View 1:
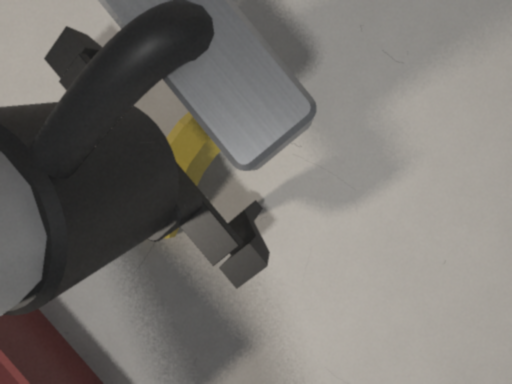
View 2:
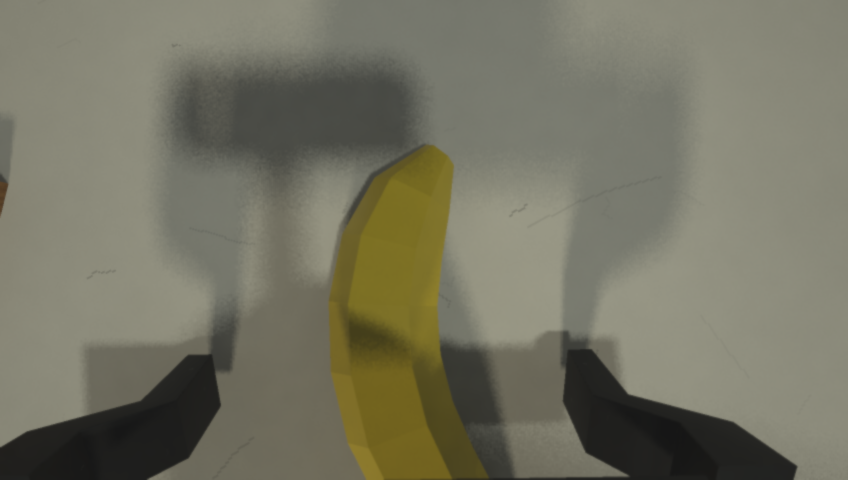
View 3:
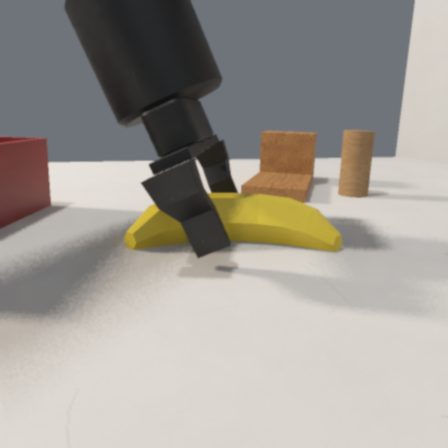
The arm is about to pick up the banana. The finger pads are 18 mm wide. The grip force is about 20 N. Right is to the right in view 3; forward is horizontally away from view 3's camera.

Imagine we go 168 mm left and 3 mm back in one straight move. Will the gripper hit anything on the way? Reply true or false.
true
